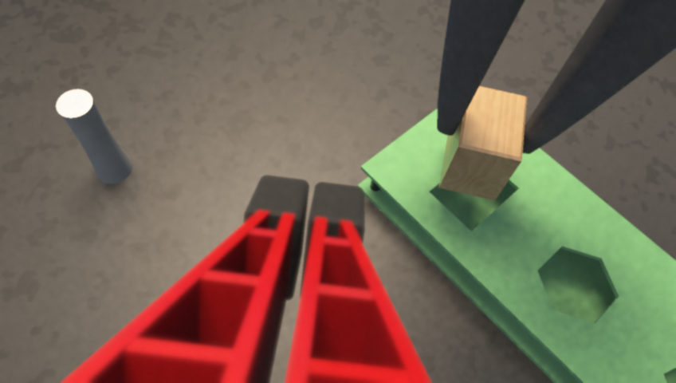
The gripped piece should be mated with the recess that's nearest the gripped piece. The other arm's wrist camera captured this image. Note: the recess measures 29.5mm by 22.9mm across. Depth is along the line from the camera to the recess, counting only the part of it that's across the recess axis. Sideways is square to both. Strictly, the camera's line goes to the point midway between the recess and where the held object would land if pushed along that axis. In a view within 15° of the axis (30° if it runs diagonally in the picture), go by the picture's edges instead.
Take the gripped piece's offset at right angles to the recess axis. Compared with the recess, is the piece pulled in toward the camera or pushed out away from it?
Pushed out
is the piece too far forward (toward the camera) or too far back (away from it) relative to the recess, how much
too far back, 3.1 mm
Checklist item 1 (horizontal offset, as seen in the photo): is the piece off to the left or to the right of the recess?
Left
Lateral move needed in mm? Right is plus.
6.2 mm
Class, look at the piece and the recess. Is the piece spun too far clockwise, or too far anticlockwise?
anticlockwise
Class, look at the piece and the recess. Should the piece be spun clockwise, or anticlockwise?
clockwise
